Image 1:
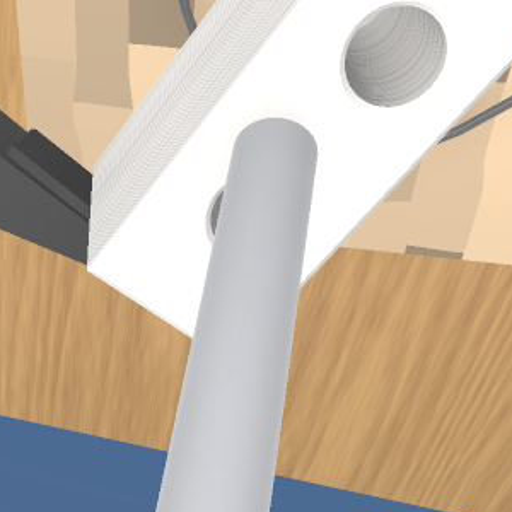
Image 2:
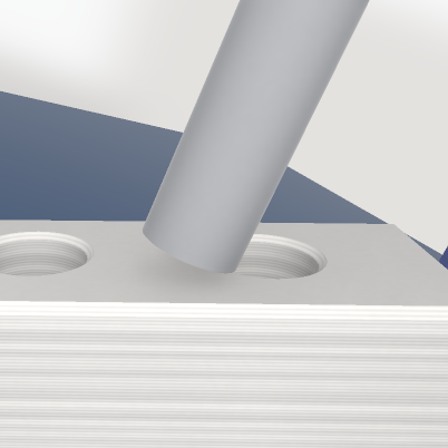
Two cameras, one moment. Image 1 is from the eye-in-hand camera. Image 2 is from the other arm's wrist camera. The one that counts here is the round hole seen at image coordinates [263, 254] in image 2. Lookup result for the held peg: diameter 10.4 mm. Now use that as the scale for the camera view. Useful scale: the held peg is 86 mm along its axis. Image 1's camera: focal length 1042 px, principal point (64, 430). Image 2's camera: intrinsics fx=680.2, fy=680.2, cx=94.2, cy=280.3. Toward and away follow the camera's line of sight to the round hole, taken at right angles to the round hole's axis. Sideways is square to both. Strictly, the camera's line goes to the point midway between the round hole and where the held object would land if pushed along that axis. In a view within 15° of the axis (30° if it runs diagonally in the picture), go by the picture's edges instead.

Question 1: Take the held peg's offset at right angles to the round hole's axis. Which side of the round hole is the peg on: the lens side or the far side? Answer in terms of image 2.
the lens side

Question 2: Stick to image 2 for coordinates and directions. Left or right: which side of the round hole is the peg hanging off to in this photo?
left

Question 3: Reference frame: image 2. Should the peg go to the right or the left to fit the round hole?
It should go to the right.

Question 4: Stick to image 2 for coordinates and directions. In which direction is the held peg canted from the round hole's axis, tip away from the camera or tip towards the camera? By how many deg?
5 degrees towards

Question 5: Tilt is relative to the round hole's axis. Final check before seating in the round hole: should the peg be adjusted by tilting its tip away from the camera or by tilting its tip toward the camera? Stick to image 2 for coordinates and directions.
It should be adjusted by tilting its tip 5° away from the camera.

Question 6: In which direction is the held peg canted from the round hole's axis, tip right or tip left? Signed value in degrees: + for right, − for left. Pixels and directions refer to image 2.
-20

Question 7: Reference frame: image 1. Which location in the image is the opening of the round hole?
(256, 220)

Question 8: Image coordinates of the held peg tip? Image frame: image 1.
(275, 153)

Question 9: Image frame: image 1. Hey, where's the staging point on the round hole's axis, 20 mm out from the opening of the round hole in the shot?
(274, 292)

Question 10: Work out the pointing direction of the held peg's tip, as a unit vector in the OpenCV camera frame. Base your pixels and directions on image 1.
[0.23, -0.78, 0.58]

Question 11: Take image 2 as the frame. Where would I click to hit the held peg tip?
(189, 247)

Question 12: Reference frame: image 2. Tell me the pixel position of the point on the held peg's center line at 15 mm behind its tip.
(253, 108)

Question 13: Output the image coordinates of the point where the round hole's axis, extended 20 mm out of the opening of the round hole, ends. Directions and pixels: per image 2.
(284, 66)

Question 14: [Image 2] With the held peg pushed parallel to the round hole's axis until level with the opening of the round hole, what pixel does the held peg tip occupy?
(187, 271)

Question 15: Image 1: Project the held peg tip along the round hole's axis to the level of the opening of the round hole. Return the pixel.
(272, 145)

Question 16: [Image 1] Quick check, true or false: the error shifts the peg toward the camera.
True

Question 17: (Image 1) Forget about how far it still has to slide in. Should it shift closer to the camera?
No
